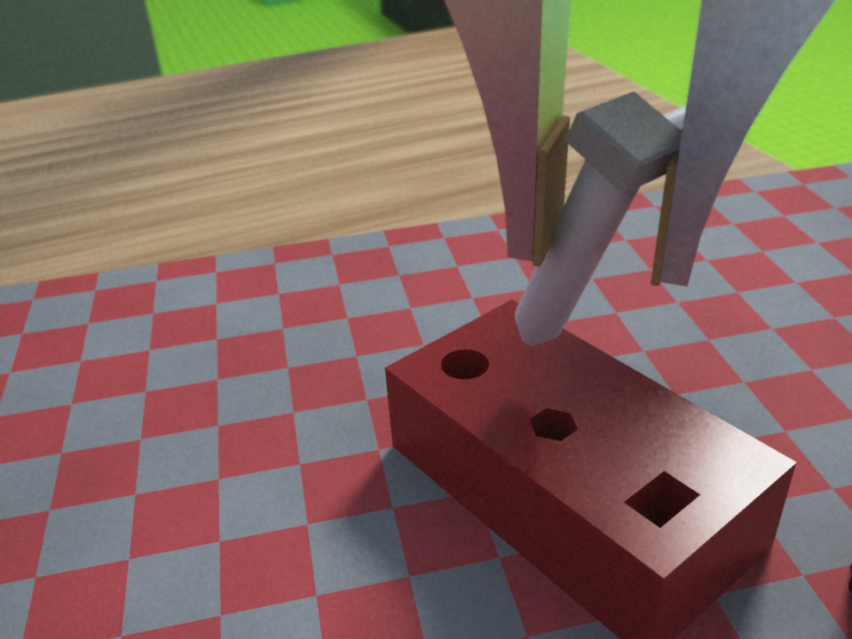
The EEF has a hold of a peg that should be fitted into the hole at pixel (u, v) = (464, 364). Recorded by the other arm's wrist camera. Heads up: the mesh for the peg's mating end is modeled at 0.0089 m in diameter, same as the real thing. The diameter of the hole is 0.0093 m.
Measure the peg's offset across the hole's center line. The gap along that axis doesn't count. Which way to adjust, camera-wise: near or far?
Far.

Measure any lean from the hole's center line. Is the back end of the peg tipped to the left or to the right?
right

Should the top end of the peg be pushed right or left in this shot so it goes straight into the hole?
Left.

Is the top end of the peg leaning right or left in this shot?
Right.

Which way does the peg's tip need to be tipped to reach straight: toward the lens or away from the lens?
Toward the lens, by 15.5°.

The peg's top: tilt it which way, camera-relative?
Away from the camera.

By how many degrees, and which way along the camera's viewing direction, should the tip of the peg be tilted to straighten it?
15.5° toward the camera

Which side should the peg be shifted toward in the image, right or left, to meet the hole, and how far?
Left, 12.1 mm

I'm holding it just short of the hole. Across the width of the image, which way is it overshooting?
To the right.

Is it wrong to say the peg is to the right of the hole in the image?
No
